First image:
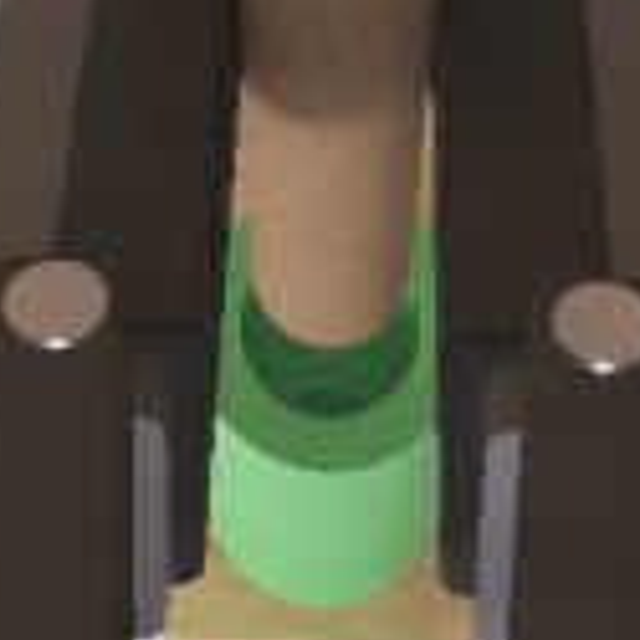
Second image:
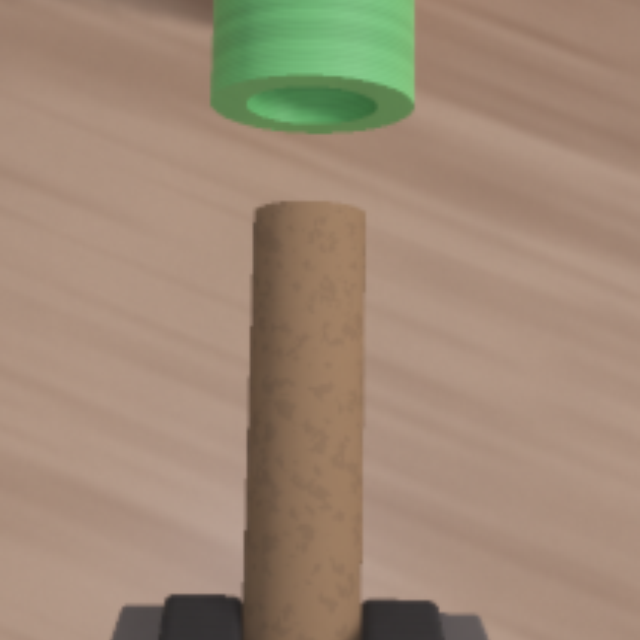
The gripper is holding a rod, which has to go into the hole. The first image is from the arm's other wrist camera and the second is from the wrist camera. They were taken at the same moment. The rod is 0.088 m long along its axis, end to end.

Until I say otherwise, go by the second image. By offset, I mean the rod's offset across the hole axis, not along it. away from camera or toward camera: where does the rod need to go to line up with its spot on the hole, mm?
toward camera, 0.9 mm
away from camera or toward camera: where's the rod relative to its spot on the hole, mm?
away from camera, 0.9 mm
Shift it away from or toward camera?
Toward
